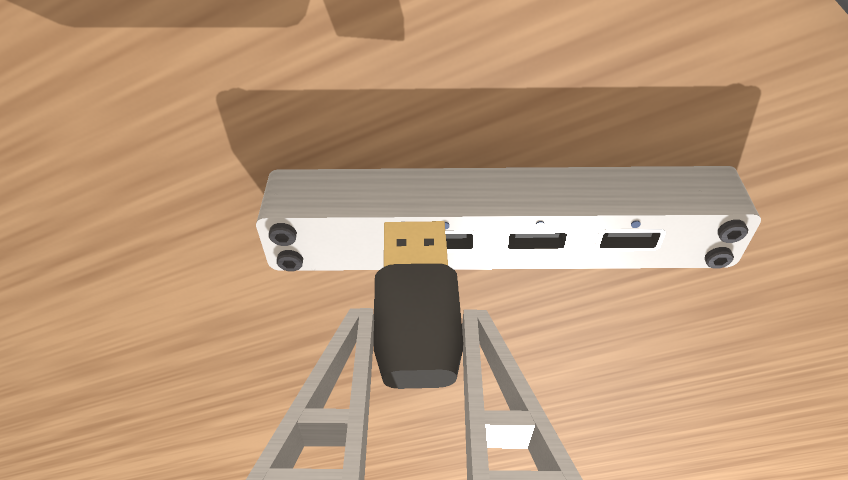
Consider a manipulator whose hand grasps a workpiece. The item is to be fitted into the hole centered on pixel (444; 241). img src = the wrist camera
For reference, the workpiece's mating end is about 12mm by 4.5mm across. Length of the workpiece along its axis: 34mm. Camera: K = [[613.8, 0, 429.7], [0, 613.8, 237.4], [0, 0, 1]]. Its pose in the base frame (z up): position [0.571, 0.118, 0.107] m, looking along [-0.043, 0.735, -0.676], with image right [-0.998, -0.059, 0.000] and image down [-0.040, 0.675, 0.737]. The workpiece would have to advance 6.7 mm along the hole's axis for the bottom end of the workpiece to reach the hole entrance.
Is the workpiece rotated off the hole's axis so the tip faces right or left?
Left

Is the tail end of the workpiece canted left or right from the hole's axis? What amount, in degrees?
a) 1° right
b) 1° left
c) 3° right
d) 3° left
c

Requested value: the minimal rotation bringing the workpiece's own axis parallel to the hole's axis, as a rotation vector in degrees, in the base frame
[1, 3, 0]

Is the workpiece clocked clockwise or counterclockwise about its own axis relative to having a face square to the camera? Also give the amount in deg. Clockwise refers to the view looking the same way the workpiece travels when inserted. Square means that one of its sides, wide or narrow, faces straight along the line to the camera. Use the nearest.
Clockwise, 2°

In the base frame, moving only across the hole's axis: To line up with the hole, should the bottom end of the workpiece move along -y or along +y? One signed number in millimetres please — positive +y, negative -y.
11

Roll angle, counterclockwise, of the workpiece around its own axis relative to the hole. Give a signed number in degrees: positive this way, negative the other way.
-2

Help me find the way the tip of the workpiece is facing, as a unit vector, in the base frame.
[0.04, -0.02, -1.00]

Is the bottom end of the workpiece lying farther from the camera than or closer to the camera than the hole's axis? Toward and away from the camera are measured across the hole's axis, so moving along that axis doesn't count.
Closer

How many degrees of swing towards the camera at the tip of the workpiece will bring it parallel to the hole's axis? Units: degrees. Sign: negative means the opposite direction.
-1

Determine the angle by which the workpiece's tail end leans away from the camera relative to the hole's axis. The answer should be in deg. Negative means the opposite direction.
1
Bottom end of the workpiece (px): (414, 228)
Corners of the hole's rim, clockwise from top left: (415, 234), (473, 233), (472, 249), (416, 249)
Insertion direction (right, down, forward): [0.00, -0.74, 0.68]
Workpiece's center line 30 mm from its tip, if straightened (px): (411, 358)
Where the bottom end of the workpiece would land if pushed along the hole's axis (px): (414, 205)
